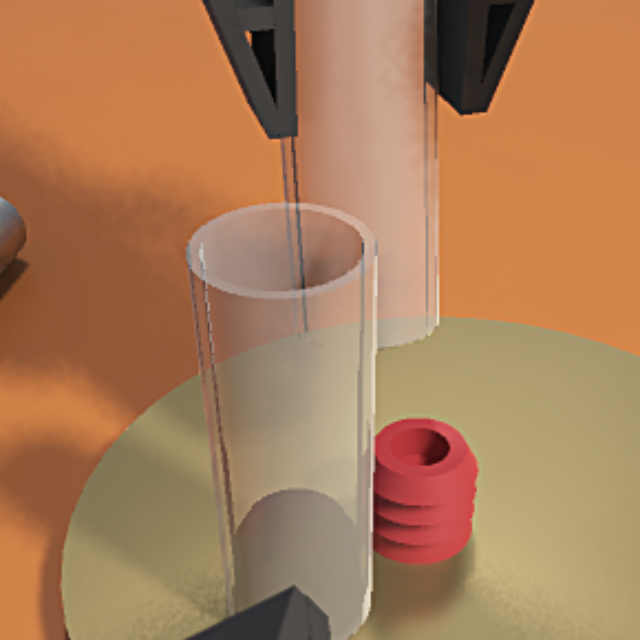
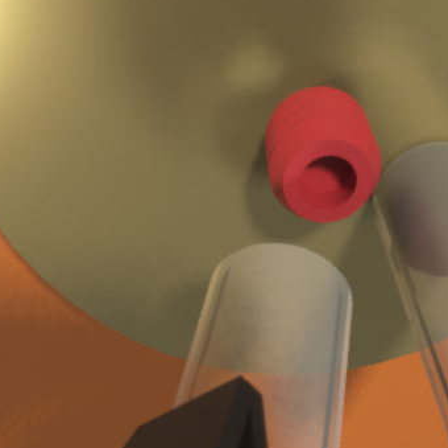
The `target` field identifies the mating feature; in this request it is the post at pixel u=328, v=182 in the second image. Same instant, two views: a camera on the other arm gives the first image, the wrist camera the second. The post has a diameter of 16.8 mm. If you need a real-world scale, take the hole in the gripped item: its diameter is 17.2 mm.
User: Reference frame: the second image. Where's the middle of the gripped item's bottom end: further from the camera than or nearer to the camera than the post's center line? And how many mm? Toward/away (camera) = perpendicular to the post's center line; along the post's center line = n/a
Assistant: 9 mm further
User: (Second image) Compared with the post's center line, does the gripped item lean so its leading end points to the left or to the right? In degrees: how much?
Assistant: 12° right
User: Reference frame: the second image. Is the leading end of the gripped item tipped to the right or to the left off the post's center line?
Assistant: right
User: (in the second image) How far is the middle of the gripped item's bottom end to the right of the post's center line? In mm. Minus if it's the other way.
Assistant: -9
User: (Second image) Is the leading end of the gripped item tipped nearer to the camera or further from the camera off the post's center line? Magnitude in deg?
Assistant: 5° nearer
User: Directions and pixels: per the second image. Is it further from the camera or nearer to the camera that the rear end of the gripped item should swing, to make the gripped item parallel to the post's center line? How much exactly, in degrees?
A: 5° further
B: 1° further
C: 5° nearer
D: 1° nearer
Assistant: C
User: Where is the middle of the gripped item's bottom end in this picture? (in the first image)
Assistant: (366, 324)
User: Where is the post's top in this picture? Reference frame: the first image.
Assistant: (419, 446)
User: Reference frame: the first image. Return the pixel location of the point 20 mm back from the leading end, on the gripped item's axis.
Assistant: (360, 176)
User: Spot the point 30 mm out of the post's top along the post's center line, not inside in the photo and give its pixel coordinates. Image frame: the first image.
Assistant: (430, 252)
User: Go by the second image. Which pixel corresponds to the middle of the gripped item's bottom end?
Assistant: (280, 297)
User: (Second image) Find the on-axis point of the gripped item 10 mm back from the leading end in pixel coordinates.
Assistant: (270, 350)
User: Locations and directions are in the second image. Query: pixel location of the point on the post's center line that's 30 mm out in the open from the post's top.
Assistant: (360, 311)
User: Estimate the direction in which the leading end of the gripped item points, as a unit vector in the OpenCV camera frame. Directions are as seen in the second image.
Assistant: [0.15, -0.73, 0.66]
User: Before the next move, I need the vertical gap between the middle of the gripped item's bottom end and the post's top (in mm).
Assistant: 13
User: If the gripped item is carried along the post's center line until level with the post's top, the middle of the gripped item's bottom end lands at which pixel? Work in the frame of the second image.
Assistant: (275, 247)
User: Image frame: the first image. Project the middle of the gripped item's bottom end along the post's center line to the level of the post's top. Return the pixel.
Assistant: (365, 400)
